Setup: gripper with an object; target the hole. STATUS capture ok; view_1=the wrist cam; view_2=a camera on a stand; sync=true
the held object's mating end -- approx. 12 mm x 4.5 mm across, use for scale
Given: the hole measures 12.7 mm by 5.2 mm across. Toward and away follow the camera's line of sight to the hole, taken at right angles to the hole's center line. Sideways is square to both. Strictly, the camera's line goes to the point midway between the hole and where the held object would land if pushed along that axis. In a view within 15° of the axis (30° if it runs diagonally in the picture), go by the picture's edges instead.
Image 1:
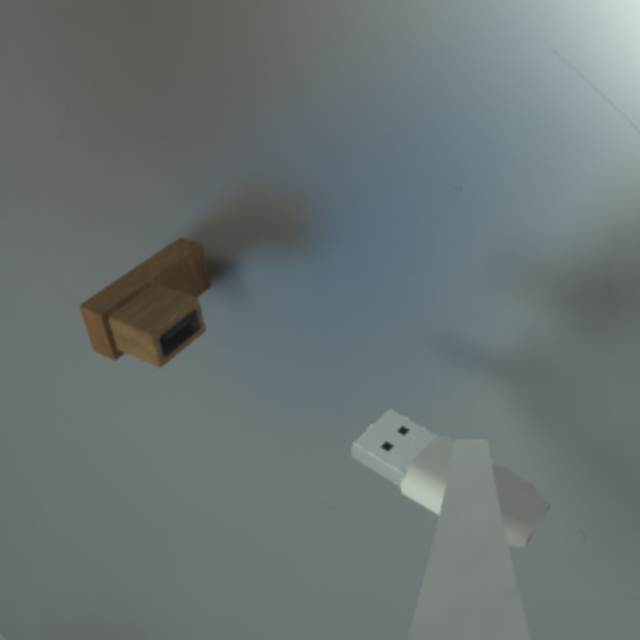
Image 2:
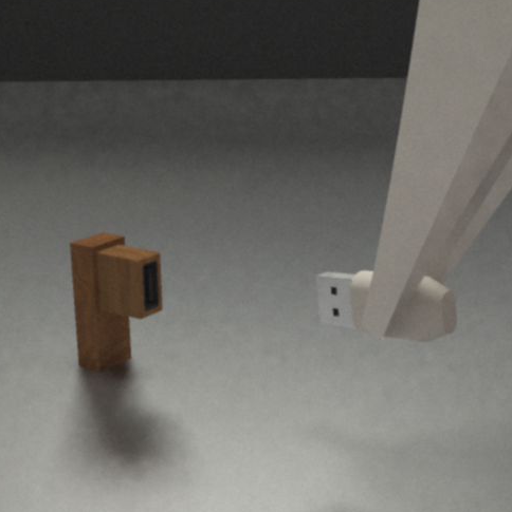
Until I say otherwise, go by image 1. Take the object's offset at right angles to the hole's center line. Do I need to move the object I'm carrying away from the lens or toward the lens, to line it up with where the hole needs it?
I need to move it away from the lens.
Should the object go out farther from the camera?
Yes
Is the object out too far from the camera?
No
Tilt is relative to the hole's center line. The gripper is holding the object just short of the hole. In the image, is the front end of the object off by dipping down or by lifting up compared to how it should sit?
up
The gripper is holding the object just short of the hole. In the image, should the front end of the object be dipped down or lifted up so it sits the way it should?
down
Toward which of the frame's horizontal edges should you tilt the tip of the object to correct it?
Toward the bottom edge
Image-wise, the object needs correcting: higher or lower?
Higher
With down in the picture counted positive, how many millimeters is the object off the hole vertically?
5.8 mm
